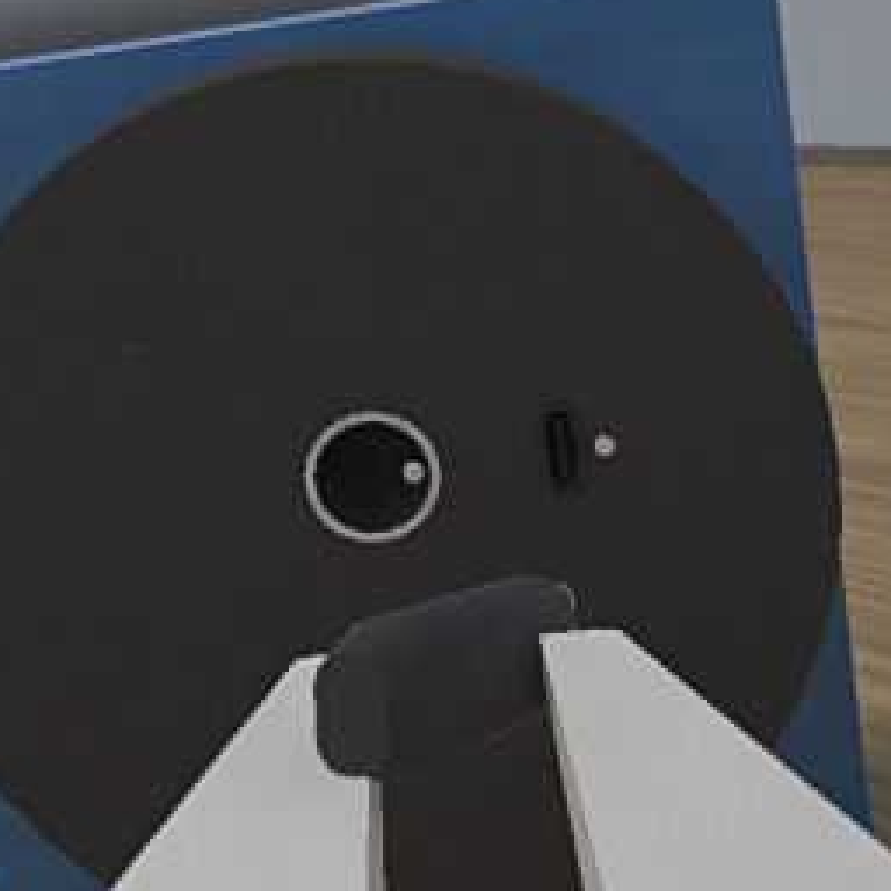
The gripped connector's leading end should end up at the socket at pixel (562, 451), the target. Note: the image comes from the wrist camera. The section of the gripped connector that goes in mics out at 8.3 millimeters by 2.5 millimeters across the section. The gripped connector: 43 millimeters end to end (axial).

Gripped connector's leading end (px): (563, 630)
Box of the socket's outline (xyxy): [543, 410, 581, 491]
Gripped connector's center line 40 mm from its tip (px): (366, 708)
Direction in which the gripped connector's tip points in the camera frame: [0.46, 0.10, 0.88]
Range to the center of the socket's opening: 18.3 cm
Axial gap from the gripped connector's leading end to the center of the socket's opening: 29.9 mm
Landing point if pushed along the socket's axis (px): (532, 511)
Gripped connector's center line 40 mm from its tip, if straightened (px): (628, 887)
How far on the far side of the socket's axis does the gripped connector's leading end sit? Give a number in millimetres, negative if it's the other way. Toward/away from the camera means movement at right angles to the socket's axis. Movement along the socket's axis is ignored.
+5.6
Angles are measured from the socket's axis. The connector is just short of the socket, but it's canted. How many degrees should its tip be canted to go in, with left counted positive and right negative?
+20°
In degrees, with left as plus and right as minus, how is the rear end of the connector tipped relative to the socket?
+20°
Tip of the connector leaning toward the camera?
No
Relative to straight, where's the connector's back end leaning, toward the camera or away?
It's leaning toward the camera.
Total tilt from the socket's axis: 29 deg
